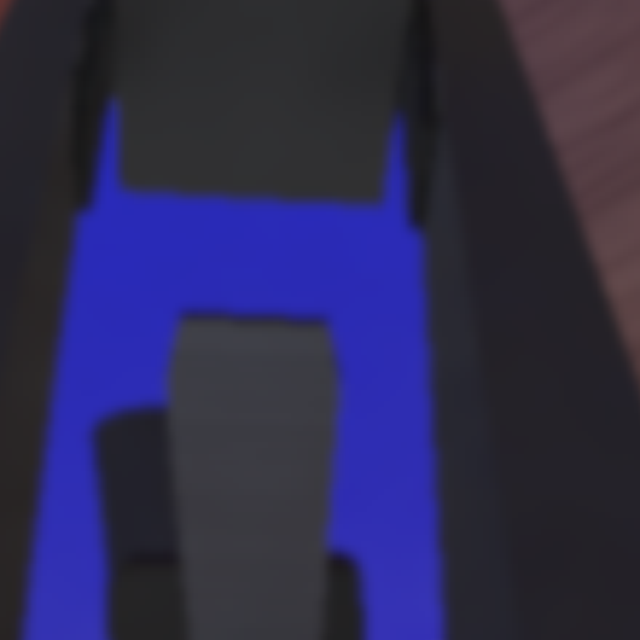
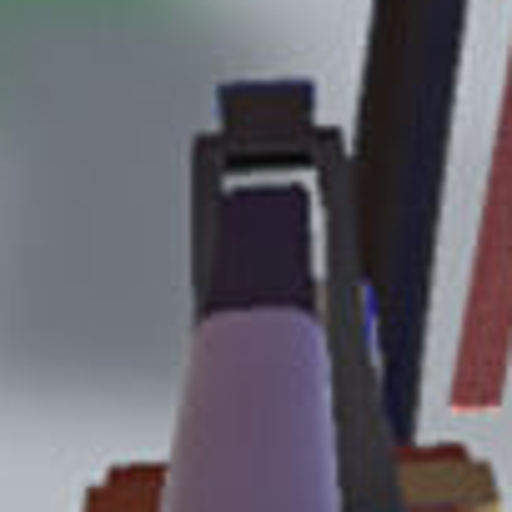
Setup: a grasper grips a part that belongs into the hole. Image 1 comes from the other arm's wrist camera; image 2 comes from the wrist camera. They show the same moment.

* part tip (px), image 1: [253, 318]
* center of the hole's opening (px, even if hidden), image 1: [252, 174]
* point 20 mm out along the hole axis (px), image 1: [244, 350]
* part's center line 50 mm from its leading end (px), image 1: [255, 601]
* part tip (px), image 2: [267, 186]
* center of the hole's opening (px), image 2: [269, 159]
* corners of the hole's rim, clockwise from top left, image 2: [225, 154], [312, 149], [312, 164], [227, 169]
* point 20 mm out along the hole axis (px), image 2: [271, 193]
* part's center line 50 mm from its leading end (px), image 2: [261, 295]
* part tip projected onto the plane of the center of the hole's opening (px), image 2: [266, 158]
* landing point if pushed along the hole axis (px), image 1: [261, 173]
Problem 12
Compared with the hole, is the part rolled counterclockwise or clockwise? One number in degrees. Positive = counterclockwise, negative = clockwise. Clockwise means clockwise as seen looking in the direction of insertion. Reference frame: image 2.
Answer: +1
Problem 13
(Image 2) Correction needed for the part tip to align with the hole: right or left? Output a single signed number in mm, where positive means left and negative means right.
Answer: -1
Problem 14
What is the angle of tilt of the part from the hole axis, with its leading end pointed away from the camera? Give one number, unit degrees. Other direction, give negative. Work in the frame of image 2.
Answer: +1
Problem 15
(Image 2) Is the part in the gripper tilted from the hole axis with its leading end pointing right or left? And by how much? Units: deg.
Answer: right, 2°
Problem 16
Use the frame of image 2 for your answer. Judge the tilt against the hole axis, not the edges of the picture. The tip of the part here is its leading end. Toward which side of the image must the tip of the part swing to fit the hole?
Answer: Left
